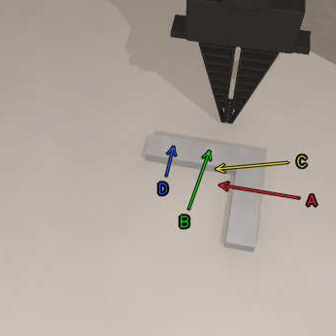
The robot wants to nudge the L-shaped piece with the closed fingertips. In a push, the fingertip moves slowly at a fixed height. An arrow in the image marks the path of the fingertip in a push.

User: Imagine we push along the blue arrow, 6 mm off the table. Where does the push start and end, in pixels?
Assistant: From (166, 175) to (173, 147)

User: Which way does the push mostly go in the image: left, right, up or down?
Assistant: up

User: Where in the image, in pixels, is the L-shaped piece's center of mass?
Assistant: (220, 176)

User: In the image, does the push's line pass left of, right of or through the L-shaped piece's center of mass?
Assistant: Left of it

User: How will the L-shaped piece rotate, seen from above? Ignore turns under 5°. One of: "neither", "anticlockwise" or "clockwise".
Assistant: clockwise
